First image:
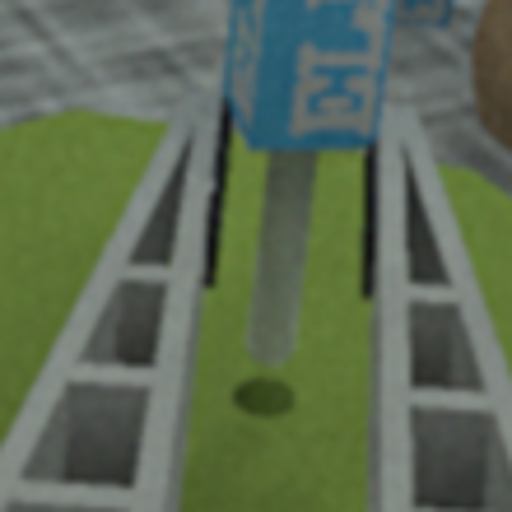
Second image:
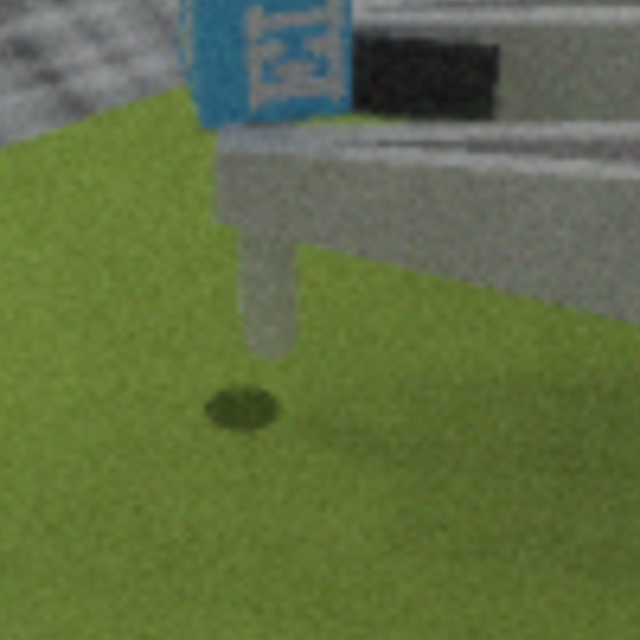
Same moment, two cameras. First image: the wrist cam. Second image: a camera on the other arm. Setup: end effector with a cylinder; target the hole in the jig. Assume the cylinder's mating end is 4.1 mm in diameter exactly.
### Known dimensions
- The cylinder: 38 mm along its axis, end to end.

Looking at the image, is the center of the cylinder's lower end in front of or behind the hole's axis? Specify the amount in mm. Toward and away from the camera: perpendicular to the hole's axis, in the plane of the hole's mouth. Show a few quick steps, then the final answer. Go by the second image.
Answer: The second image: tip at (271, 354), hole at (243, 408)
The first image: tip at (268, 361), hole at (264, 397)
Let g be the gap along the axis, d the offset away from the second image's camera, and s the offset to the right in the second image
s ≈ 2.0 mm
In the second image it looks 3.9 mm out along the axis: 0.8 g + 0.6 d = 3.9
In the first image it looks 0.0 mm across the axis (right is positive): 1.0 d + 0.09 s = 0.0
Solving: g = 5.0 mm, d = -0.2 mm
So: In front, 0.2 mm
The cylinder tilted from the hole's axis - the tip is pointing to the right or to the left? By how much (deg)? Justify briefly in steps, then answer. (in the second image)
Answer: Tip at (271, 354)
20 mm back along its center line: (264, 119)
If it were straight, that would be at (273, 123)
The difference has a component of 8.4 px to the left
At about 14.34 px/mm, that's 8.4 / 14.34 = 0.6 mm
Its back end leans asin(0.6 / 20) = 2° that way, so its tip points to the right
So: Right, 2°
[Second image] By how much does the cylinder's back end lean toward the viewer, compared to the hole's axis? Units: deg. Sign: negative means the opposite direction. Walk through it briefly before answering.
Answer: If it were straight, the cylinder would be seen about 54° from end-on
It's seen about 55° from end-on
Its back end leans 55 - 54 = 1° away from the viewer, so its tip points toward the viewer
So: -1
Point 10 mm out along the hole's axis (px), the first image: (273, 297)
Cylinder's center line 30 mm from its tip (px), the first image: (307, 37)
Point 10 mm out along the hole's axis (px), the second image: (243, 298)
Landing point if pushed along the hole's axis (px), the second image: (270, 410)
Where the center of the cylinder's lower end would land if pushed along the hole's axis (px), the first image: (263, 412)
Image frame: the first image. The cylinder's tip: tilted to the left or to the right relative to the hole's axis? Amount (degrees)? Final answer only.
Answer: Left, 1°
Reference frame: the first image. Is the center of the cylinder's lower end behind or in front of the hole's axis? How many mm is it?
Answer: In front, 2.0 mm
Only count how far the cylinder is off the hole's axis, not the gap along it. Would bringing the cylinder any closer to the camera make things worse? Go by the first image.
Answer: Yes
